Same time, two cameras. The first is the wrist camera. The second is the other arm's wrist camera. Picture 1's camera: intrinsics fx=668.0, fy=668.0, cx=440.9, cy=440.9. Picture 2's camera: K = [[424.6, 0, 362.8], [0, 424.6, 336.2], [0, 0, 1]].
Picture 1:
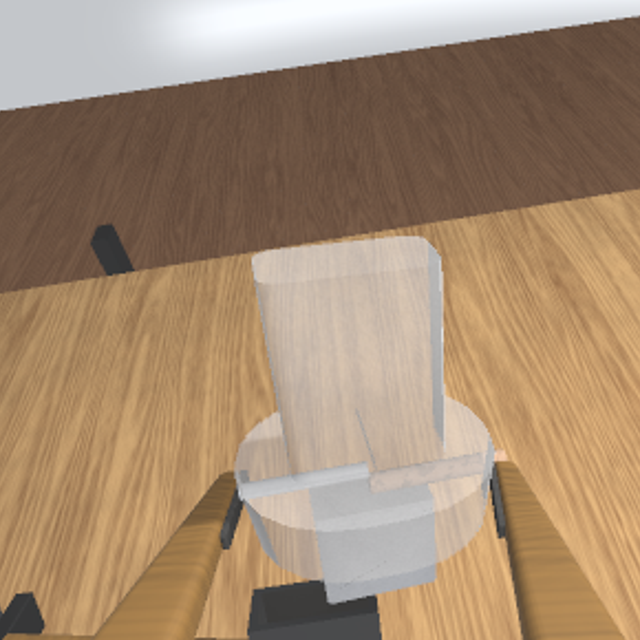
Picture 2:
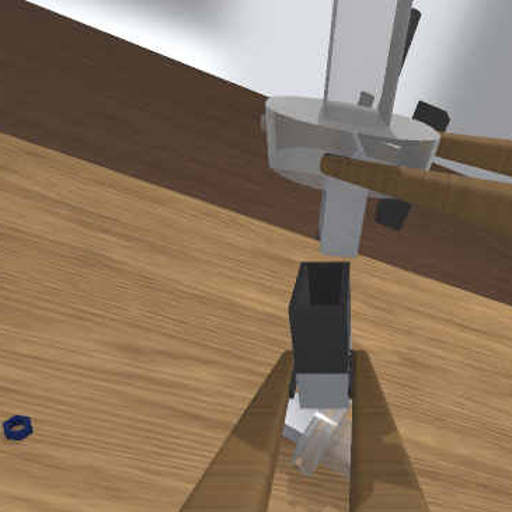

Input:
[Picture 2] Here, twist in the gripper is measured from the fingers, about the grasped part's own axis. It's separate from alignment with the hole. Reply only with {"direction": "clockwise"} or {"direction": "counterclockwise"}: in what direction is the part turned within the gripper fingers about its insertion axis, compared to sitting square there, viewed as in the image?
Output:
{"direction": "counterclockwise"}

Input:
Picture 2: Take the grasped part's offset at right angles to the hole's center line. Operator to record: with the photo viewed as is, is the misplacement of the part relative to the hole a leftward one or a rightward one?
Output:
Rightward

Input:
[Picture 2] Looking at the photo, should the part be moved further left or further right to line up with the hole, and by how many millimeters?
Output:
Further left, 5.8 mm

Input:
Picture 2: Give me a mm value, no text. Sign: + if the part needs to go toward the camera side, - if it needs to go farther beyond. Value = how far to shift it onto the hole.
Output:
17.6

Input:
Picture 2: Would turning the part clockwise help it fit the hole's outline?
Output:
Yes.

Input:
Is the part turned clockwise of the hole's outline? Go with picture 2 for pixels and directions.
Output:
No.

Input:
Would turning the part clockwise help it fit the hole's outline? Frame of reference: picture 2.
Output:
Yes.

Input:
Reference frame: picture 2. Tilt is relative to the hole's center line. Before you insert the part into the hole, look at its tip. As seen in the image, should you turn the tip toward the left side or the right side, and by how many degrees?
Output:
The right side, 9.6 degrees
